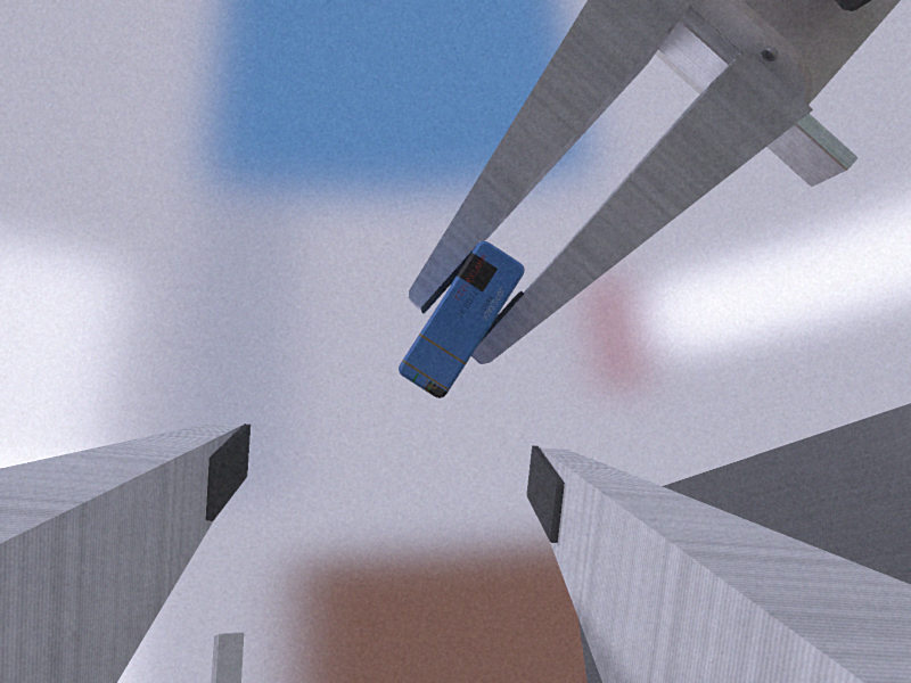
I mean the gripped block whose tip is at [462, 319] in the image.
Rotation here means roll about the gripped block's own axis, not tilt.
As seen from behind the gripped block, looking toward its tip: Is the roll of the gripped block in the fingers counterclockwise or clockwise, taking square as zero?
Clockwise
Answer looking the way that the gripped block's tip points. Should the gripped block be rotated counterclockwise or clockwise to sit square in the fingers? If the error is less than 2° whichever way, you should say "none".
Counterclockwise
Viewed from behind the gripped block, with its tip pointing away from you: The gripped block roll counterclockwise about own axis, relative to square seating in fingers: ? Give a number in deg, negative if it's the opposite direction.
-9
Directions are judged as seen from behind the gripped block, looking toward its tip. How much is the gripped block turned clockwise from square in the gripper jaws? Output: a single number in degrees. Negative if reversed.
+9
